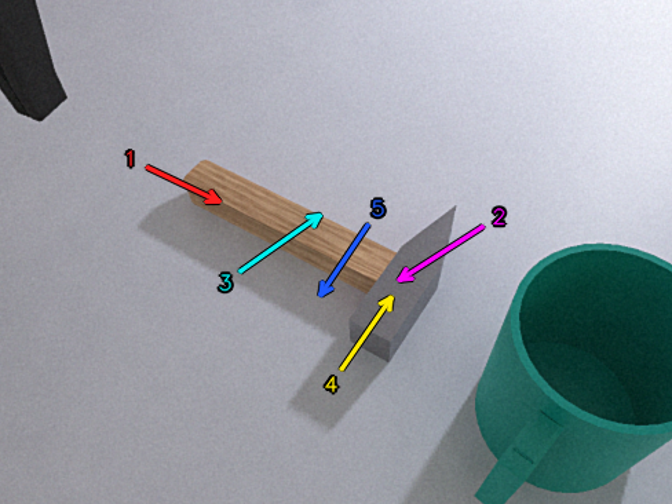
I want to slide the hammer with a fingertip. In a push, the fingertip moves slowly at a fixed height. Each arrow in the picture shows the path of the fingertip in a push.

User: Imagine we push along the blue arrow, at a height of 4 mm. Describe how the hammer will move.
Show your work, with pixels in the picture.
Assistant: The push goes from (367, 225) to (320, 294).
In the picture, it goes mostly down.
The center of mass is at (394, 282). Projected to the push's height, it's at (394, 290).
The push's line passes left of the center of mass.
Pushing down, left of the center of mass, turns it counterclockwise.
Answer: It slides, and turns counterclockwise by about 50° (seen from above).
